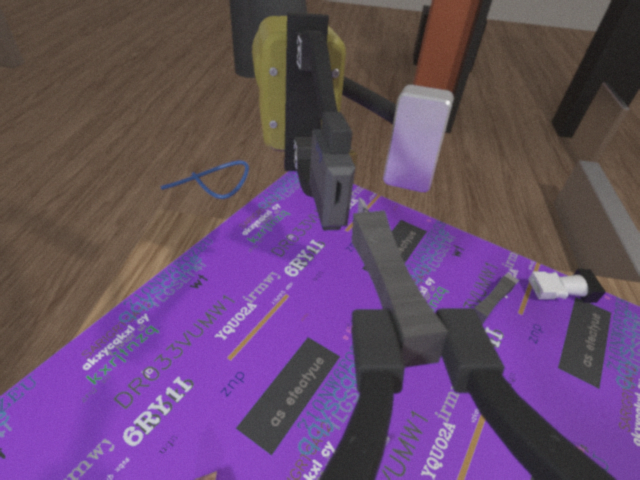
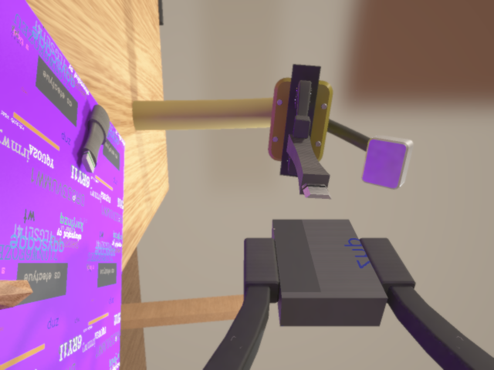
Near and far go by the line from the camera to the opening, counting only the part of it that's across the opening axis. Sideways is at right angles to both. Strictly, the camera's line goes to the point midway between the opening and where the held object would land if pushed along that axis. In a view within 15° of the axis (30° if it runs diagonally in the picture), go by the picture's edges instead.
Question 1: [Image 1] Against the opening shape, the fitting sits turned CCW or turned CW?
CCW
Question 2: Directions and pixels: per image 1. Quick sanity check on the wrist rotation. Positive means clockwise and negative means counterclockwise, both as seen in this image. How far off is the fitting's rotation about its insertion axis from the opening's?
-4°
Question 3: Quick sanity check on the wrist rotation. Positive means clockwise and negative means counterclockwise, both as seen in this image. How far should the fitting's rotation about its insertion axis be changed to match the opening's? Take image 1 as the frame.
4°
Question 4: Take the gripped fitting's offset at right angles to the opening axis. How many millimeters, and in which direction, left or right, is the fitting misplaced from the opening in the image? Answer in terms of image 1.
5.5 mm, right
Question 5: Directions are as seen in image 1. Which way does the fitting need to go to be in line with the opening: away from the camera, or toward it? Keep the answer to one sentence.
It needs to go away from the camera.
